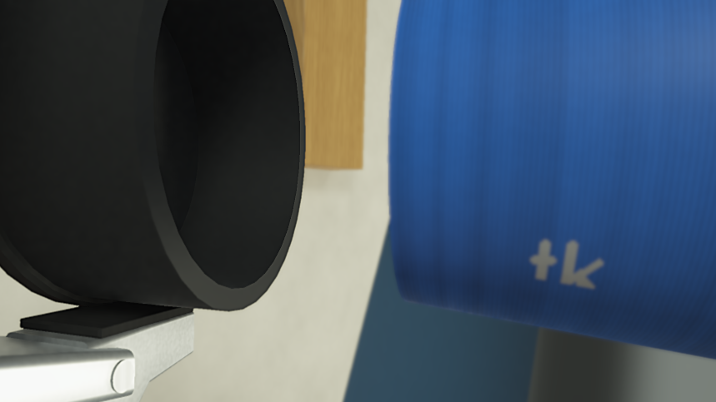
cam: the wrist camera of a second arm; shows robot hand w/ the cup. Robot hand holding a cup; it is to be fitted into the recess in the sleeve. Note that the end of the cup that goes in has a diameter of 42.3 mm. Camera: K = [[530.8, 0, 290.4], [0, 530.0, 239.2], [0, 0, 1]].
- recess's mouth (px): (247, 128)
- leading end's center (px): (414, 147)
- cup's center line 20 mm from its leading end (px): (578, 144)
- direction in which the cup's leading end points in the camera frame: [-0.94, -0.04, 0.34]
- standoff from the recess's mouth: 27.4 mm
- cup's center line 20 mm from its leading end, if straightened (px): (578, 144)
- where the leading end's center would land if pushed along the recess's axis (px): (235, 150)
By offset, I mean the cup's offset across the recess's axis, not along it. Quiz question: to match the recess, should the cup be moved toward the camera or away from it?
Away from it
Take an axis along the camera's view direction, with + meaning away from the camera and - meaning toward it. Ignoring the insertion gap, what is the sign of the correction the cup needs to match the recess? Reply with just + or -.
+
